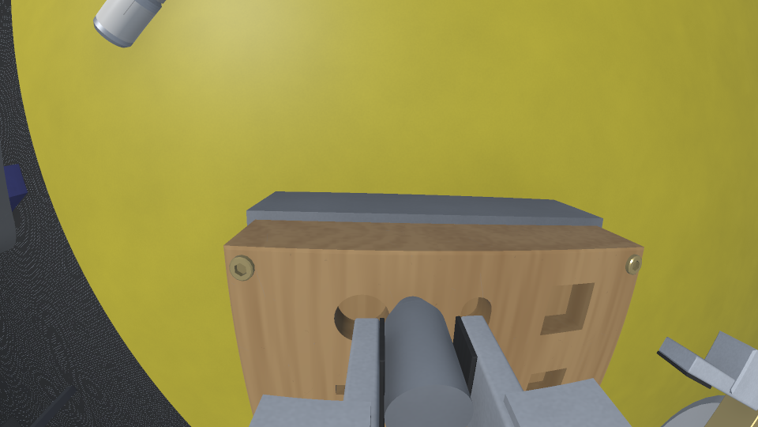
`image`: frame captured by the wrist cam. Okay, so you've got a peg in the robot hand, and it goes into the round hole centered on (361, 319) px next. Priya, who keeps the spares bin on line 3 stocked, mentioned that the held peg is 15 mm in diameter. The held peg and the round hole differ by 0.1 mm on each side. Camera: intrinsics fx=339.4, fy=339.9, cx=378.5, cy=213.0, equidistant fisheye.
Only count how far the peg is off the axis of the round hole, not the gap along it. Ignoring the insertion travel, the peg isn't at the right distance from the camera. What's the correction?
Move it farther from the camera.
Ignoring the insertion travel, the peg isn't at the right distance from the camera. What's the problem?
It's too close to the camera.
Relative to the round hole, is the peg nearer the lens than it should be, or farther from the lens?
Nearer
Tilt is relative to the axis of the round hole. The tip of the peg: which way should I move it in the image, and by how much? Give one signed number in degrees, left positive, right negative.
3°
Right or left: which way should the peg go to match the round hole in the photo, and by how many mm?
Left, 13.5 mm
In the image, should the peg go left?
Yes
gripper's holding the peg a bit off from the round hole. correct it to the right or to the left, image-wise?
to the left
